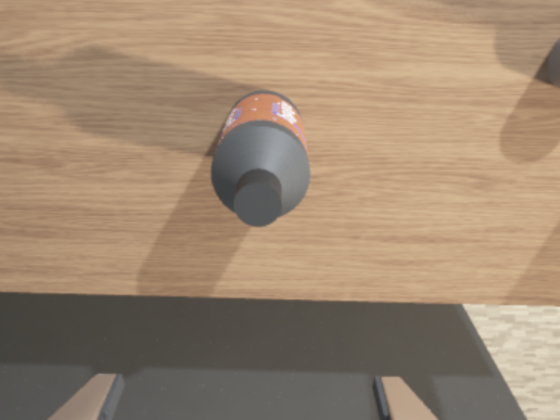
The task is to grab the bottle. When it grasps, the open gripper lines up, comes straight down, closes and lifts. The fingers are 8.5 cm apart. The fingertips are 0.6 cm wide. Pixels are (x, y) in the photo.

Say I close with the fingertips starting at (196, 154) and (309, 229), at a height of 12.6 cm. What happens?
It's held firmly, and lifts cleanly.
